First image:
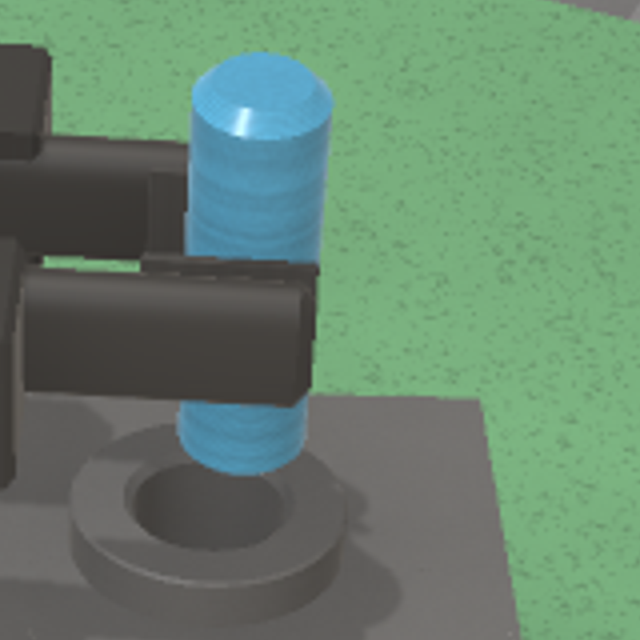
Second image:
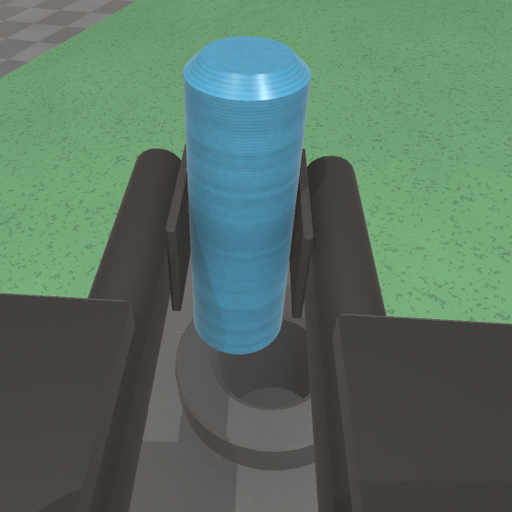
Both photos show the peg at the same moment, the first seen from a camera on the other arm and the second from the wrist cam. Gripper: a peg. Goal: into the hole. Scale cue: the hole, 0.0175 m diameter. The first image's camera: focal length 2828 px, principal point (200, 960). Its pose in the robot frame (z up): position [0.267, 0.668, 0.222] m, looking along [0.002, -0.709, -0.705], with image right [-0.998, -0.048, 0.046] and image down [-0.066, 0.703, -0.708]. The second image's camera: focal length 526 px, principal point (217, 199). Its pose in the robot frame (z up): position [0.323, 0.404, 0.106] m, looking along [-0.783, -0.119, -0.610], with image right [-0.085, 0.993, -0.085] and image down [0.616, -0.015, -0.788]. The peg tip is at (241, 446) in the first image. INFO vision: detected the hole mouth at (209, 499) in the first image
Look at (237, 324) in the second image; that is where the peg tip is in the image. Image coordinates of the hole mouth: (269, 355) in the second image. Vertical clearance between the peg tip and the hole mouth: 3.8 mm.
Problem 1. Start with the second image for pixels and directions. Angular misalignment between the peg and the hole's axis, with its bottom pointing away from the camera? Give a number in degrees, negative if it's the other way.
+1

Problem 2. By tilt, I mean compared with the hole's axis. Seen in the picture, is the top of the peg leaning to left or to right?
right

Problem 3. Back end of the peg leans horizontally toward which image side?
Right

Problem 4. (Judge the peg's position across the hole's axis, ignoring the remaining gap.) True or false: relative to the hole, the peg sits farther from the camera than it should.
True
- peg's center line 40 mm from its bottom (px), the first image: (259, 144)
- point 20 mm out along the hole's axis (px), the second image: (266, 270)
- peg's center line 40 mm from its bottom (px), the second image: (245, 113)
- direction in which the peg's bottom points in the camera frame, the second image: [0.00, 0.78, 0.62]
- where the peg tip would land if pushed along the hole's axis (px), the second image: (238, 338)
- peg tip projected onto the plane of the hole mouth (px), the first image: (239, 473)
